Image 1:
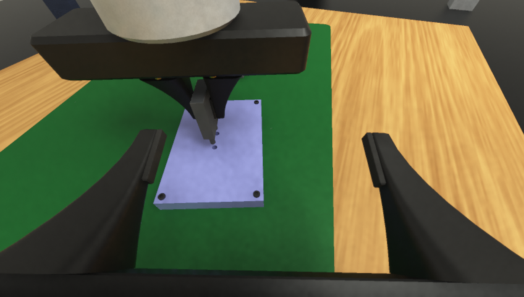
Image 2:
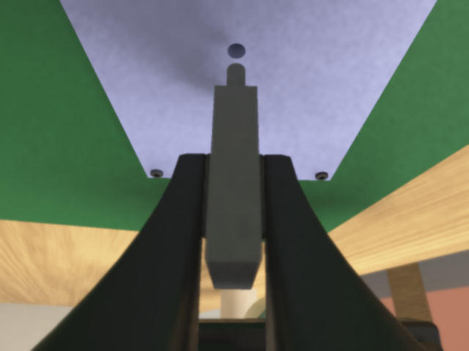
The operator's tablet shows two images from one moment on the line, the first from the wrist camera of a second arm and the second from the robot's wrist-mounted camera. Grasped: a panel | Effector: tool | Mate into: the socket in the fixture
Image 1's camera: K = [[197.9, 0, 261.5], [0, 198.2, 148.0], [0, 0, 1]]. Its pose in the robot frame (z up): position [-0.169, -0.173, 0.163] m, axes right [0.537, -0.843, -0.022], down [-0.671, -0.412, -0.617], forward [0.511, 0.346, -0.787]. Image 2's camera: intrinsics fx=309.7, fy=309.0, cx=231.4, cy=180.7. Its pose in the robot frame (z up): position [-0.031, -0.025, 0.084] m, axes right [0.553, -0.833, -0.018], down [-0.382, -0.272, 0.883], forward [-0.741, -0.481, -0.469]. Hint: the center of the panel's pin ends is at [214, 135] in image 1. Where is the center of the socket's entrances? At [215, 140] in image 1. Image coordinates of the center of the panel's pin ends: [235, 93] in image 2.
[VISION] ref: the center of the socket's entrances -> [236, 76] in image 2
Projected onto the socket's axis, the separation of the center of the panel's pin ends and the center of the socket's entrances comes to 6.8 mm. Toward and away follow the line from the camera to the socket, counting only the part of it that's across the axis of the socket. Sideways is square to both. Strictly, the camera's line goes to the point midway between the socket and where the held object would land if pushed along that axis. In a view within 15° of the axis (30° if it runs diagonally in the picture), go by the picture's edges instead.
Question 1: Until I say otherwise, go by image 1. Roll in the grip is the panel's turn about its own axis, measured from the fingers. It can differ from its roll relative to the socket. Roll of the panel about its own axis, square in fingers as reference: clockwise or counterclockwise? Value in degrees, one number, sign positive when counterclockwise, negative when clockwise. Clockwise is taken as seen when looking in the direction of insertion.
0

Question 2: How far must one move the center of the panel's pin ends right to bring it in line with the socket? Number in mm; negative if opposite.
0.0

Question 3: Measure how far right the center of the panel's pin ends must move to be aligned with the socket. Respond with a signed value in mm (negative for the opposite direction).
0.0
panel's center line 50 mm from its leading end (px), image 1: [200, 92]
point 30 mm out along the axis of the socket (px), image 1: [208, 118]
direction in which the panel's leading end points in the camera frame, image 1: [0.02, 0.62, 0.79]
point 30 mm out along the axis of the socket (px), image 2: [234, 161]
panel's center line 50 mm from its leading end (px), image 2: [233, 267]
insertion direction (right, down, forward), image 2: [0.02, -0.88, 0.47]
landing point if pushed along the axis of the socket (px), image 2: [236, 76]
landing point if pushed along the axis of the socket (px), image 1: [215, 140]
